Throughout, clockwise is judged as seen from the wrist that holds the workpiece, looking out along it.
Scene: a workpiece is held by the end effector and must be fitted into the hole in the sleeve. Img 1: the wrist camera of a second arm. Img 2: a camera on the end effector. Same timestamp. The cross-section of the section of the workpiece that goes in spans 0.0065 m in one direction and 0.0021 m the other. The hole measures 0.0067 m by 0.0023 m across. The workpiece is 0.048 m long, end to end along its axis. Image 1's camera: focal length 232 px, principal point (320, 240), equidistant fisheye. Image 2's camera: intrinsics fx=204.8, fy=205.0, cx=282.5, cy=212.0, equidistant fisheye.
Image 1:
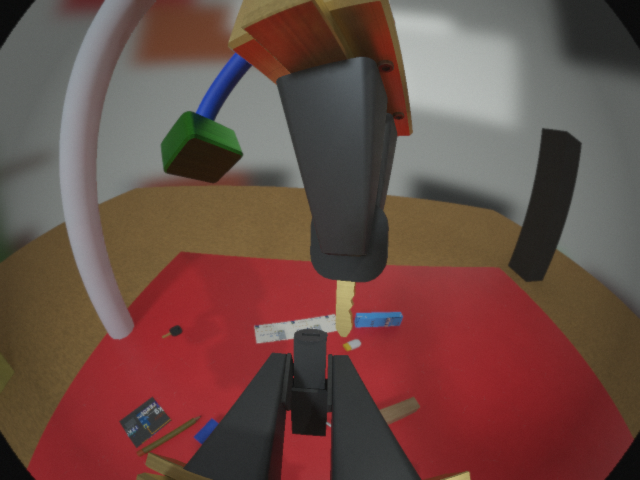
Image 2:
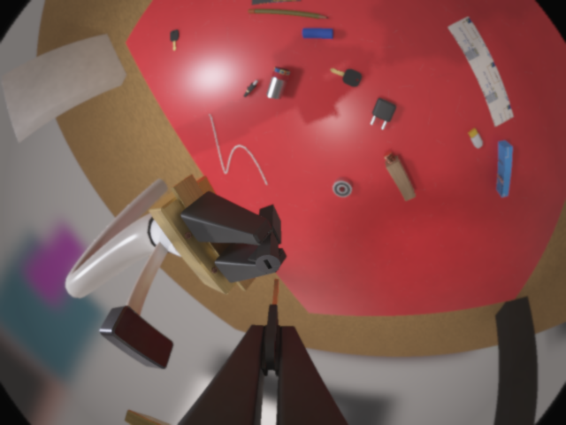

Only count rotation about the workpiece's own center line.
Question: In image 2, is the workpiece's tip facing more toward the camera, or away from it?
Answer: away
